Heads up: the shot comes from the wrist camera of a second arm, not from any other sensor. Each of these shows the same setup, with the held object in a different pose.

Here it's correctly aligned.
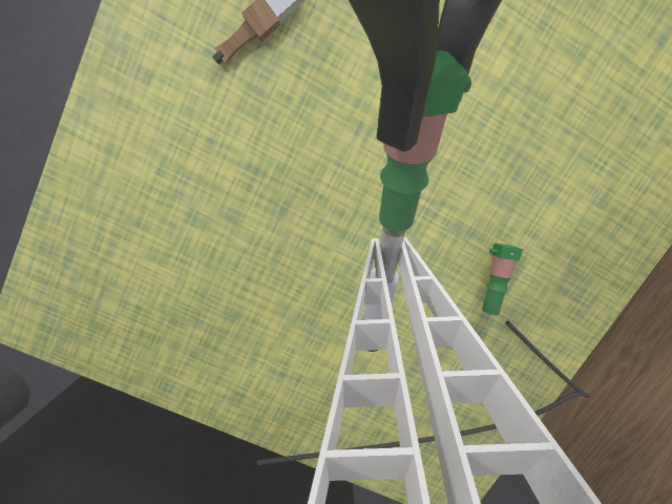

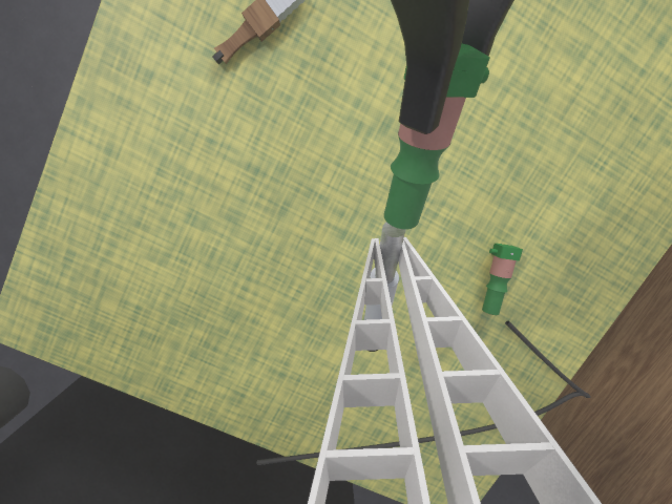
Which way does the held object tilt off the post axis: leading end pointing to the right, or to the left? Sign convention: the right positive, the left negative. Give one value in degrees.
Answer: -3

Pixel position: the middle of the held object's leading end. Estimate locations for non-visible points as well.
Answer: (401, 218)

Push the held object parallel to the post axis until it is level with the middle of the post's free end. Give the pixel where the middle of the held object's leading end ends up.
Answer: (398, 232)

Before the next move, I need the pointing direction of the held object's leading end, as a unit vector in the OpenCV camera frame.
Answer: [-0.09, 0.72, 0.69]

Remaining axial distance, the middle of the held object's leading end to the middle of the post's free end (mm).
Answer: 9.0 mm

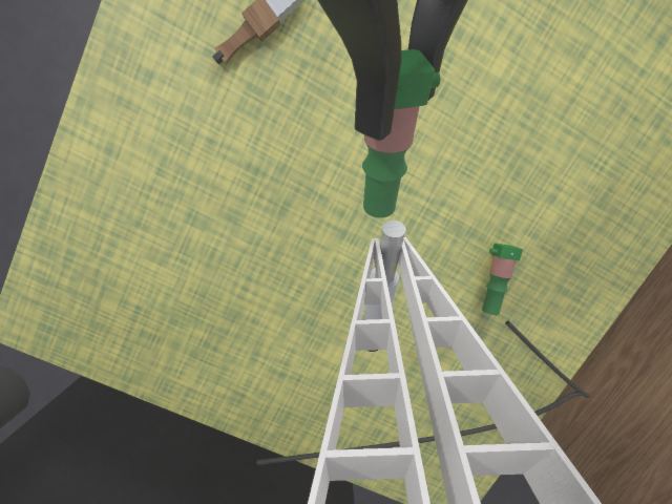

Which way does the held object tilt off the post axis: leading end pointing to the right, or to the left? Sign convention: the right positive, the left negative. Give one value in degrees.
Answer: 0

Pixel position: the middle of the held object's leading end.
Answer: (379, 206)

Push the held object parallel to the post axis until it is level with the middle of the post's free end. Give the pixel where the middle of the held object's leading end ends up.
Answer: (378, 210)

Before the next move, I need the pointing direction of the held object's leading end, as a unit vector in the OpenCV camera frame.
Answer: [0.00, 0.62, 0.79]

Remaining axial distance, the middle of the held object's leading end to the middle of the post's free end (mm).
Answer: 2.1 mm

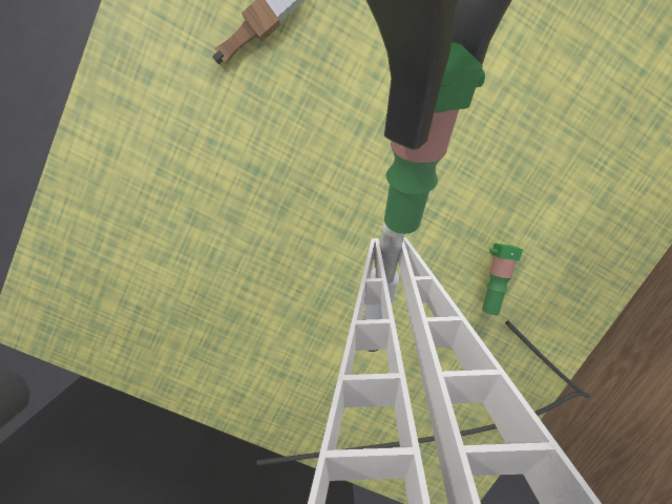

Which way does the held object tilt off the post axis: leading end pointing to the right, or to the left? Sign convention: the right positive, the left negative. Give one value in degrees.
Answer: 0

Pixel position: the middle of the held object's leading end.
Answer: (402, 220)

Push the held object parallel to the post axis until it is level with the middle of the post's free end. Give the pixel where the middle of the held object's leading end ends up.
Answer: (398, 236)

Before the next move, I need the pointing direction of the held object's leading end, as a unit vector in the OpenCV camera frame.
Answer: [0.00, 0.62, 0.79]

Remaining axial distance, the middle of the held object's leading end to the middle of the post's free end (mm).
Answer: 10.3 mm

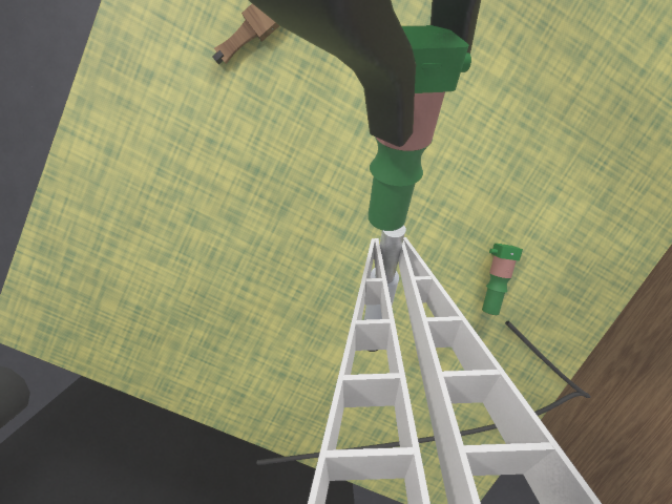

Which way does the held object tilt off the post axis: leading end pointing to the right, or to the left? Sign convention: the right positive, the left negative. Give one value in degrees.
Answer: -1

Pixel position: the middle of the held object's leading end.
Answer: (386, 218)

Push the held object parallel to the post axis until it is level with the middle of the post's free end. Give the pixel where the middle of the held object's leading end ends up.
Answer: (382, 242)

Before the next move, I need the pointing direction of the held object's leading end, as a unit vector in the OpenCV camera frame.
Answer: [-0.03, 0.66, 0.75]

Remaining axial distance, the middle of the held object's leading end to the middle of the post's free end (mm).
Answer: 15.7 mm
